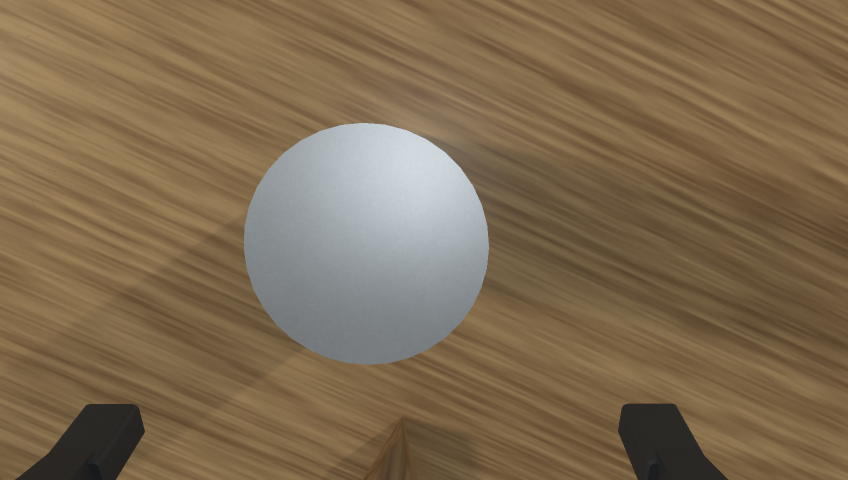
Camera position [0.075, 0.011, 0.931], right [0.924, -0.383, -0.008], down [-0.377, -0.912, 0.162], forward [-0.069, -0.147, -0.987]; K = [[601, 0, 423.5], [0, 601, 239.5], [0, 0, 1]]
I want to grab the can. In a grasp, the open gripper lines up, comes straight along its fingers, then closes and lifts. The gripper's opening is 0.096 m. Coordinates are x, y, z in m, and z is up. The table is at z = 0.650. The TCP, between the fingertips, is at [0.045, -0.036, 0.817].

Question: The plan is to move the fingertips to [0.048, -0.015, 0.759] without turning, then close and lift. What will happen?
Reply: It's held firmly, and lifts cleanly.
